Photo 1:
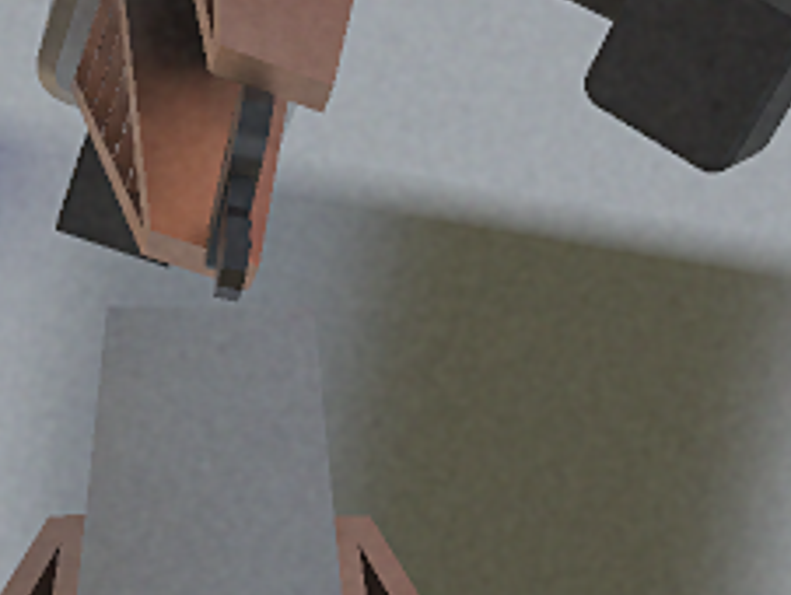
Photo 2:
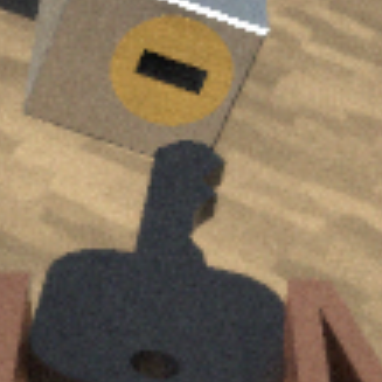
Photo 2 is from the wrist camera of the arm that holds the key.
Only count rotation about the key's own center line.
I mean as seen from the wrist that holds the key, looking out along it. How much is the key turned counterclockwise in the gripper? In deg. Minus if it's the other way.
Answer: -8
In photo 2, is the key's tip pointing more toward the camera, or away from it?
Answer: Away
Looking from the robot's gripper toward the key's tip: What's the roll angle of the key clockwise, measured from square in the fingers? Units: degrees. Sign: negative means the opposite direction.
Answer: 8
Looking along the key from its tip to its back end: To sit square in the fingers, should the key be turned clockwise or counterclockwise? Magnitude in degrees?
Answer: Clockwise, 8°
